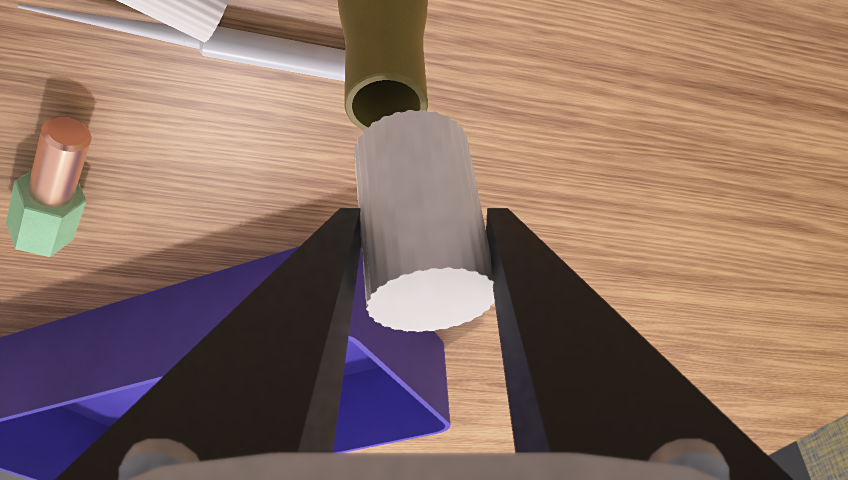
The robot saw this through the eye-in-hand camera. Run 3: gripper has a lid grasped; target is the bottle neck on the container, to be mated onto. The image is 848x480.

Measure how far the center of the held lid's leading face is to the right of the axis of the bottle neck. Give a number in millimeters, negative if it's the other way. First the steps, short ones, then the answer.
Leading end at [411, 150], bottle neck at [386, 106]
Gap along the axis ≈ 11.7 mm
Pushed straight on, it lands at [408, 106]
Its miss has a component of 22.2 px to the right
Scale that way ≈ 5.15 px/mm
Offset = 22.2 / 5.15 = 4.3 mm
So: 4.3
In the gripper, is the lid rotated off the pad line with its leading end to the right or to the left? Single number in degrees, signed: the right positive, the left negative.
-7
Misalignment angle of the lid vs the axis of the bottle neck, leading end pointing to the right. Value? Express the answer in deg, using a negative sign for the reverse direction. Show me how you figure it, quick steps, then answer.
Leading end at [411, 150]
30 mm back along its center line: [431, 292]
If it were straight, that would be at [419, 288]
The difference has a component of 11.7 px to the right
At about 6.26 px/mm, that's 11.7 / 6.26 = 1.9 mm
Its rear end leans asin(1.9 / 30) = 4° that way, so its leading end points to the left
So: -4
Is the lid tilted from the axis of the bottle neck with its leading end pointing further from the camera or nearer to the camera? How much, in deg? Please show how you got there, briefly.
Leading end at [411, 150]
30 mm back along its center line: [431, 292]
If it were straight, that would be at [419, 288]
The difference has a component of 5.1 px further from the camera
At about 3.32 px/mm, that's 5.1 / 3.32 = 1.5 mm
Its rear end leans asin(1.5 / 30) = 3° that way, so its leading end points nearer to the camera
So: 3° nearer
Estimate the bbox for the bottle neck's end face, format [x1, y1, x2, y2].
[344, 74, 428, 136]
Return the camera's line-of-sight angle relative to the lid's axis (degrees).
50
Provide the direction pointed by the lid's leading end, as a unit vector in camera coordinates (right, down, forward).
[-0.12, -0.83, 0.54]
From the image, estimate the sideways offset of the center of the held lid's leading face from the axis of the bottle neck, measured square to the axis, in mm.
4.3
